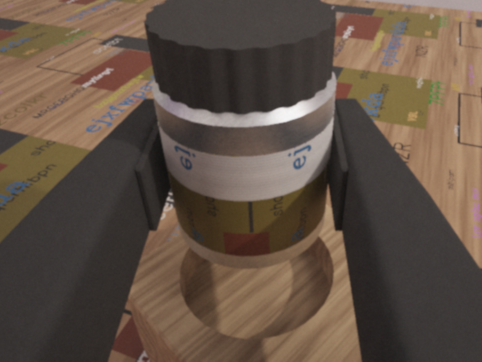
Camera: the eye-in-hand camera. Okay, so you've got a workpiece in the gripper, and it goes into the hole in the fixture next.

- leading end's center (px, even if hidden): [252, 214]

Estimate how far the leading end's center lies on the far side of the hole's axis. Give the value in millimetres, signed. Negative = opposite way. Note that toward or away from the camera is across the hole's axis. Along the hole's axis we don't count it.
1
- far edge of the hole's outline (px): [254, 212]

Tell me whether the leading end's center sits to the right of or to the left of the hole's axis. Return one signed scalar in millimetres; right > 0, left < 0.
-1

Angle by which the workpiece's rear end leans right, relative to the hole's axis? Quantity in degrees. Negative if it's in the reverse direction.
0.0
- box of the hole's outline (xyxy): [179, 212, 333, 338]
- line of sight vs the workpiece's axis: 45.5°
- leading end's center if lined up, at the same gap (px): [254, 216]
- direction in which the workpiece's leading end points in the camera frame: [0.00, 0.82, 0.58]
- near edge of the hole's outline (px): [261, 338]
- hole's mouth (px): [257, 266]
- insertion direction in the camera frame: [0.00, 0.82, 0.58]
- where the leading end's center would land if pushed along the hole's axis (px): [255, 265]
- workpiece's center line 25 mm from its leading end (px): [248, 138]
